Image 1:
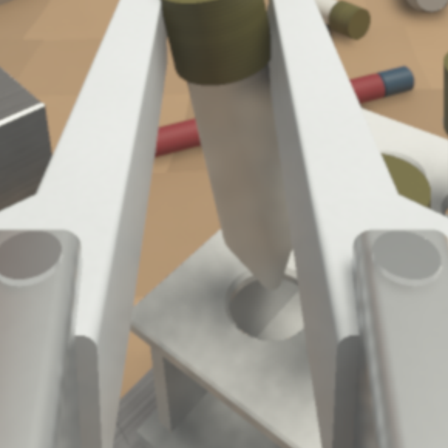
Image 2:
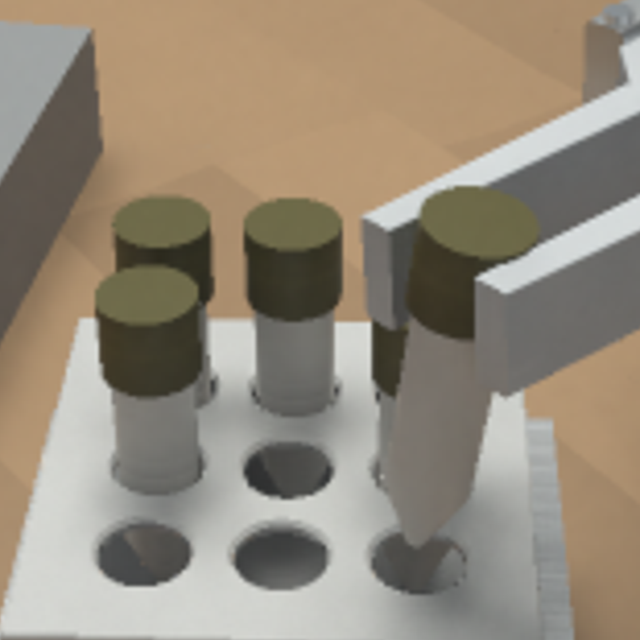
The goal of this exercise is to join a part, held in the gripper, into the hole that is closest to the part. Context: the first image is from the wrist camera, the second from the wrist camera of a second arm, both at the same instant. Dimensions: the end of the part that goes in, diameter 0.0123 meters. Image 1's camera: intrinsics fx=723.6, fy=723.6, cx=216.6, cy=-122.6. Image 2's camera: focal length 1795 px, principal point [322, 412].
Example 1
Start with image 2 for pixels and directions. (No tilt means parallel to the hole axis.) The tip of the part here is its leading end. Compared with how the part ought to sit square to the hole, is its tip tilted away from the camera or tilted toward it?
Away from the camera
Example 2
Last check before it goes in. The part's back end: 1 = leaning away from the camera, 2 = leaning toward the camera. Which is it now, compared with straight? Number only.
2
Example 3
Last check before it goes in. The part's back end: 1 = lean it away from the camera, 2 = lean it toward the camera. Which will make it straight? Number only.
1
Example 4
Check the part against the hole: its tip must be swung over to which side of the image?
Right
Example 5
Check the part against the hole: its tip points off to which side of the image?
Left
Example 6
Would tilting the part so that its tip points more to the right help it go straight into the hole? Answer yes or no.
yes
